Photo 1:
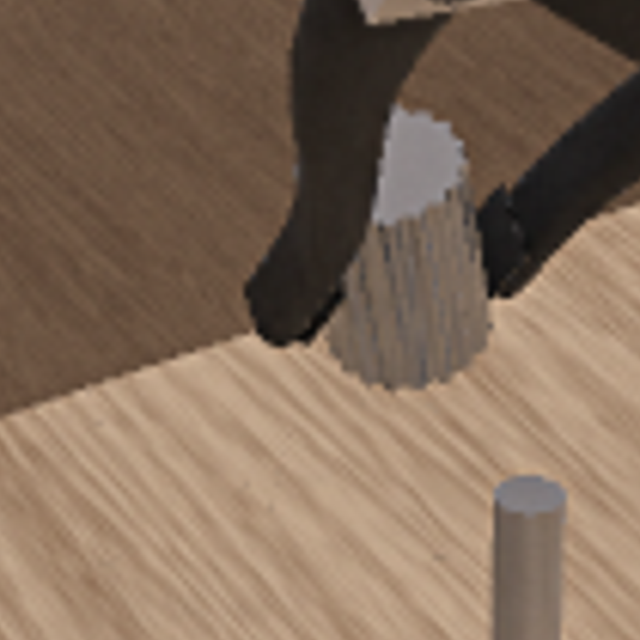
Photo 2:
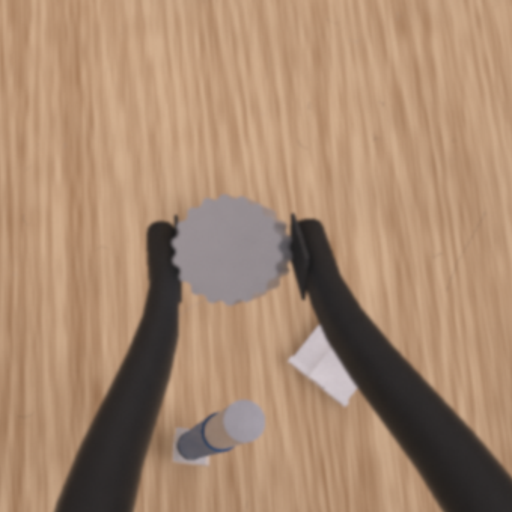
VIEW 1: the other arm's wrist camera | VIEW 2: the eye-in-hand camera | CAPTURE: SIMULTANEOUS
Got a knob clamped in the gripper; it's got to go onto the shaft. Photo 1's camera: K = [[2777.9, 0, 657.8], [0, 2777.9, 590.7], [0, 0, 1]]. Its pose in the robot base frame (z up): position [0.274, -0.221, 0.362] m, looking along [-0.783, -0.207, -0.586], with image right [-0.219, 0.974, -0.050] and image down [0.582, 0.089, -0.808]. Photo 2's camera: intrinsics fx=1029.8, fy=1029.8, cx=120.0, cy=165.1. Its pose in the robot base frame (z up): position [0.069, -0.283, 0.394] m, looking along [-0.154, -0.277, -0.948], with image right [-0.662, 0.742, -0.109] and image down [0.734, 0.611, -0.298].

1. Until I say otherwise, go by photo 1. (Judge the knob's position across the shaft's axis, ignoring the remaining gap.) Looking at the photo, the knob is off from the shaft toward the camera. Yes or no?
No
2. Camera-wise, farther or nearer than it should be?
Farther
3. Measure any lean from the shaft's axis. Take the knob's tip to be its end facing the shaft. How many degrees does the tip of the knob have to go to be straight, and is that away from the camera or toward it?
17°, toward the camera
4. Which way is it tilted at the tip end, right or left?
right
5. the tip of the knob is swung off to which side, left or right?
right
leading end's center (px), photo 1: [410, 332]
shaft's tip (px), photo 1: [529, 494]
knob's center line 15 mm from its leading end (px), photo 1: [390, 225]
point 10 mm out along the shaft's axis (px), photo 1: [531, 404]
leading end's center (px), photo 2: [245, 249]
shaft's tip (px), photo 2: [244, 421]
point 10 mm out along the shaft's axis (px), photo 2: [251, 417]
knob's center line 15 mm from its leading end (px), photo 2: [233, 249]
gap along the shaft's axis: 3.3 mm
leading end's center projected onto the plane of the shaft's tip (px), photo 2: [242, 253]
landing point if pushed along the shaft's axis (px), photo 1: [410, 359]
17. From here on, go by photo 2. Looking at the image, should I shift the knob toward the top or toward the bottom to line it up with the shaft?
Shift it toward the bottom of the image.
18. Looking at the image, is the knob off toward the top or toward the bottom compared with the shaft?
It's off toward the top of the image.
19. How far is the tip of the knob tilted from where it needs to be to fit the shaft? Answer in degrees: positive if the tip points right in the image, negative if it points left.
+14°
